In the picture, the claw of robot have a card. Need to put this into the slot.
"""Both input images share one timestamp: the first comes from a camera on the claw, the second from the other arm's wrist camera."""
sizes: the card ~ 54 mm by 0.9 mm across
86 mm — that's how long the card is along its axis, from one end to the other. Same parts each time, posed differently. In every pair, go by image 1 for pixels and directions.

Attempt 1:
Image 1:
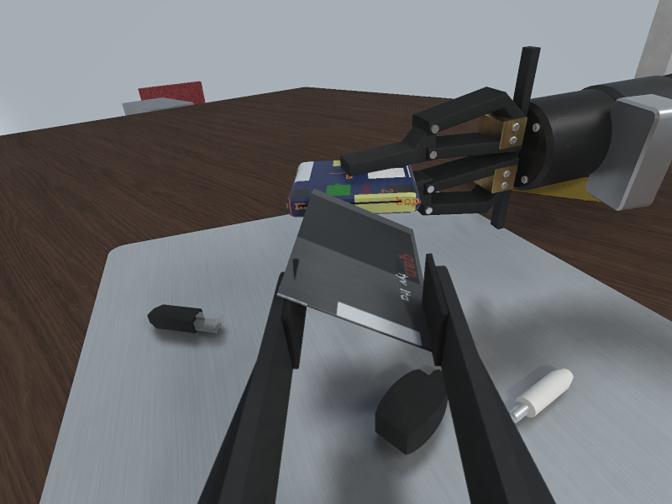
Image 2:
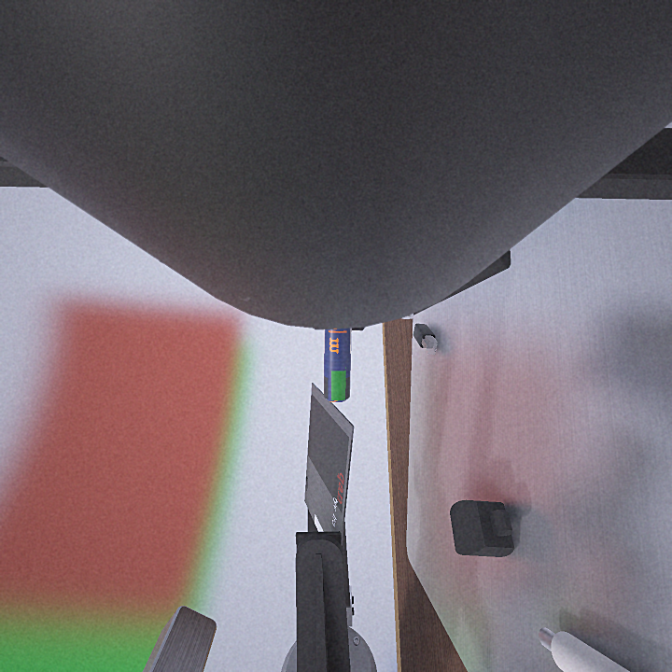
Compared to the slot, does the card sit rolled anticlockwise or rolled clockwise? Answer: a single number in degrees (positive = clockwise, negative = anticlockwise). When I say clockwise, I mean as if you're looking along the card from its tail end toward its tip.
26
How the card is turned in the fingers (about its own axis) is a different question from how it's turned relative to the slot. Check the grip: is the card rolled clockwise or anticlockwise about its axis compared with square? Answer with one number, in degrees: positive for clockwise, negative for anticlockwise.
26
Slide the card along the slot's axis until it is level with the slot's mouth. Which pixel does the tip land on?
[363, 199]

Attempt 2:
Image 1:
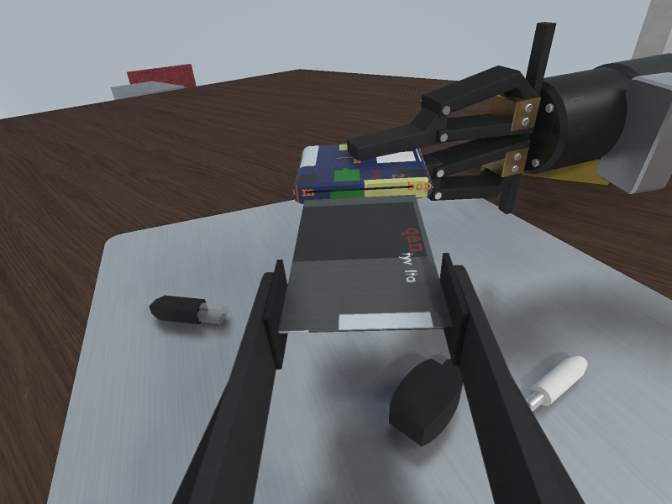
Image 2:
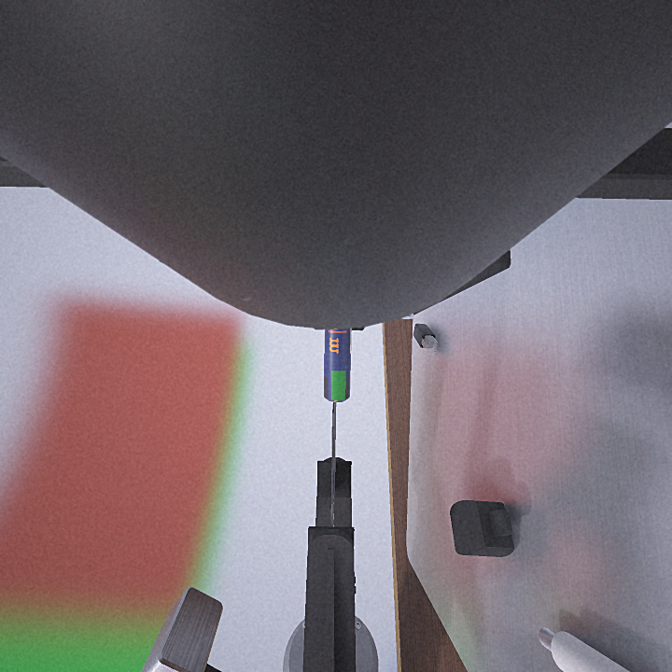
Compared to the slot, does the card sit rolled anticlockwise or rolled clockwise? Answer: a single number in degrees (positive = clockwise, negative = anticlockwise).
0
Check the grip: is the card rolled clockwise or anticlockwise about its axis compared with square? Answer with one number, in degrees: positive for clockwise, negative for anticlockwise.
0
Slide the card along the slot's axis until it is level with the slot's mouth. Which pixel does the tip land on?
[359, 189]
